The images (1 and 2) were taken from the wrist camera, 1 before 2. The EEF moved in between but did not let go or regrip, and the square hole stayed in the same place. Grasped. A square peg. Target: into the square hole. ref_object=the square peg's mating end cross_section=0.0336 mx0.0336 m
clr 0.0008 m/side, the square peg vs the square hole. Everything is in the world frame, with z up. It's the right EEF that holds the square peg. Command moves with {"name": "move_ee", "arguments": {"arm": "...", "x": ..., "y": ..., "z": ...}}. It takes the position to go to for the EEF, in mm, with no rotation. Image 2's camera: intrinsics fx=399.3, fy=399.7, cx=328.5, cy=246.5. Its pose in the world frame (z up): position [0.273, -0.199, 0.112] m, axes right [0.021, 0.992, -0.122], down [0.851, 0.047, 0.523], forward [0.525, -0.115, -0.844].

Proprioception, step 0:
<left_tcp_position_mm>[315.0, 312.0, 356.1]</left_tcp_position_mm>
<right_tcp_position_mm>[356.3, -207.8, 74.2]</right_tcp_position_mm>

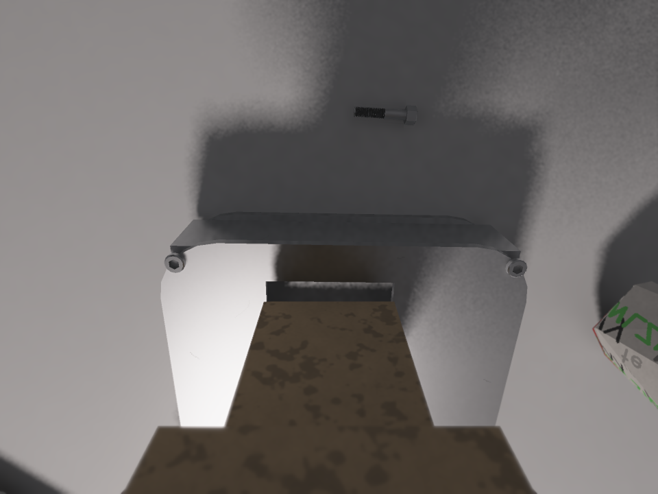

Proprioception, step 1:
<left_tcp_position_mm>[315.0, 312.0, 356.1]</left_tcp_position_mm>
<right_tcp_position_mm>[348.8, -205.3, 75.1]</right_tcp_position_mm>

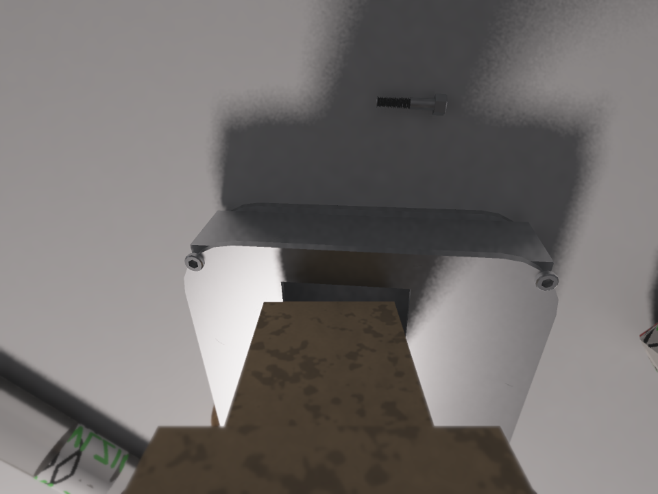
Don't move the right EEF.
{"name": "move_ee", "arguments": {"arm": "right", "x": 348.8, "y": -205.3, "z": 75.1}}
